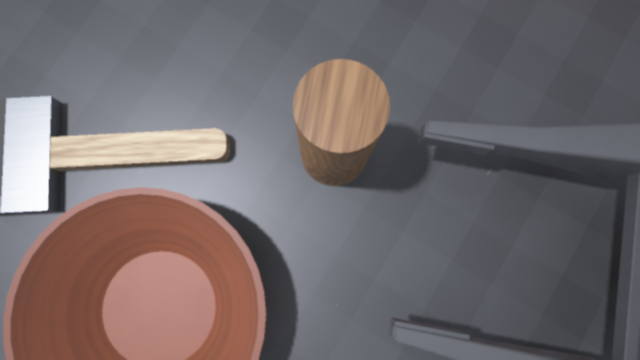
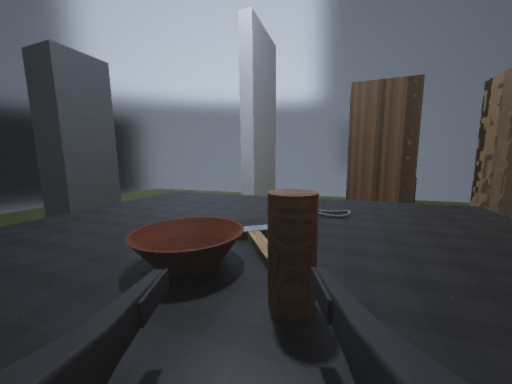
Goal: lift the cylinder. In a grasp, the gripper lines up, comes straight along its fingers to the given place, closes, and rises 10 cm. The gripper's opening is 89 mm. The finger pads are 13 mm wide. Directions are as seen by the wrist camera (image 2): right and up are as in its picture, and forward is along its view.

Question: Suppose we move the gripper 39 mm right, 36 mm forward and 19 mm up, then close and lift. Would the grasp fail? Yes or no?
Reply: No

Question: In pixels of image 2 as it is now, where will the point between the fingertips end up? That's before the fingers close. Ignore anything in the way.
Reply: (293, 235)

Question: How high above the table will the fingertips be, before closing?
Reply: 61 mm
